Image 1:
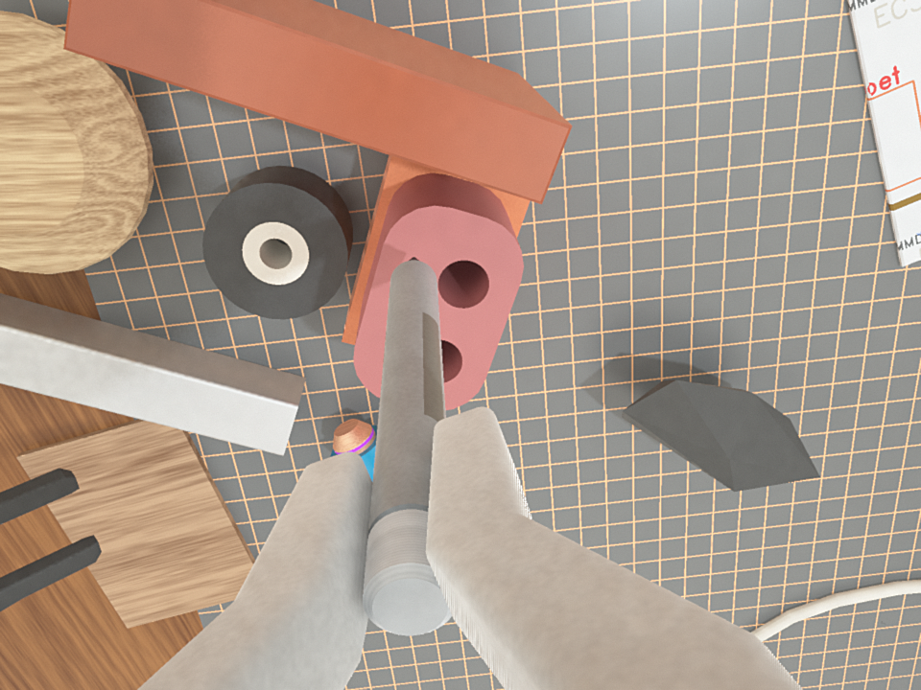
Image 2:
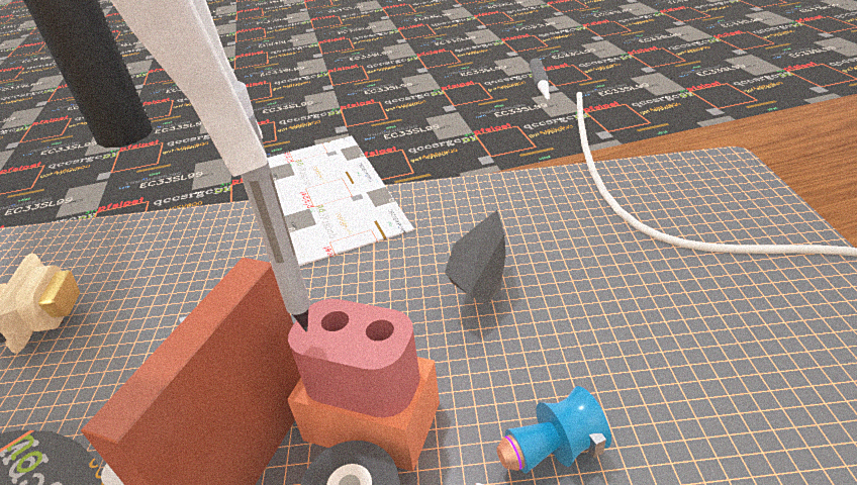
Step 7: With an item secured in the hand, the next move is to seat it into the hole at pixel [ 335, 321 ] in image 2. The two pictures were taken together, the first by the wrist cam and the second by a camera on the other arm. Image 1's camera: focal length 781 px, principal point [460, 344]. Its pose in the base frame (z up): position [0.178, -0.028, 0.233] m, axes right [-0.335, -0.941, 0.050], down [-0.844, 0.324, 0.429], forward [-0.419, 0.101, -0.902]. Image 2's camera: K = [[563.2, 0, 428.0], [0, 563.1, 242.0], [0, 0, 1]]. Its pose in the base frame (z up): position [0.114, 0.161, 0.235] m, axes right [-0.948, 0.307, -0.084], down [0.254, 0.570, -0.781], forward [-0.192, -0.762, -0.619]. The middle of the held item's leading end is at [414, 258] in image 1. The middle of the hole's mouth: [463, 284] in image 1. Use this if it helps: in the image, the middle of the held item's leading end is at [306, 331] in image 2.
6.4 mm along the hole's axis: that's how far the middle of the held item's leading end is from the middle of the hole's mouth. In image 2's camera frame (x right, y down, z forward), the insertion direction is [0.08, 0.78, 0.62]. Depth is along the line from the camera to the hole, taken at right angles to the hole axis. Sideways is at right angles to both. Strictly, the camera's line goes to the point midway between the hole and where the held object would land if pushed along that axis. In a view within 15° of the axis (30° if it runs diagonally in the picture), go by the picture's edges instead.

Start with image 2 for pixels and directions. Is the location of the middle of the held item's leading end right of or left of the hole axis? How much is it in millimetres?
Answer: Left, 12.2 mm
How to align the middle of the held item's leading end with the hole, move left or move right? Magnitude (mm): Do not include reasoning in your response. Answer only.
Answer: Right, 12.2 mm
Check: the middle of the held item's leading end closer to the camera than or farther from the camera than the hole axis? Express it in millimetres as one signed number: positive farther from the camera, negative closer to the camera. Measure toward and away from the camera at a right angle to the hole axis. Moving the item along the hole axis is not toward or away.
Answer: -7.2
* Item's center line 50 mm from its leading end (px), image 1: [412, 360]
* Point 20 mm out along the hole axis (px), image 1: [468, 318]
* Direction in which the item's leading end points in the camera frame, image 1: [-0.05, -0.43, 0.90]
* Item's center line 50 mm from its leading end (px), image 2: [275, 233]
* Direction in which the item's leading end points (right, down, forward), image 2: [0.08, 0.78, 0.62]
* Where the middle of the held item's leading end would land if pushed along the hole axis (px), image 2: [309, 341]
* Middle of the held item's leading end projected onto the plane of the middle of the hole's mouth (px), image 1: [414, 249]
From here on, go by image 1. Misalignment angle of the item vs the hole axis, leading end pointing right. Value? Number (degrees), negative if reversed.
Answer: 0
